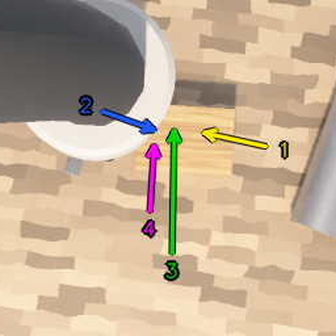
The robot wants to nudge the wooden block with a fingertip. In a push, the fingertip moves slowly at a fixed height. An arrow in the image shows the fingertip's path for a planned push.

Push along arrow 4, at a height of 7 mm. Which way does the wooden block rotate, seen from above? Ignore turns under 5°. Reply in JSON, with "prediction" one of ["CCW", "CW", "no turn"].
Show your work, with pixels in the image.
The push goes from (149, 211) to (154, 145).
In the image, it goes mostly up.
The center of mass is at (184, 140).
The push's line passes left of the center of mass.
Pushing up, left of the center of mass, turns it clockwise.
Answer: {"prediction": "CW"}
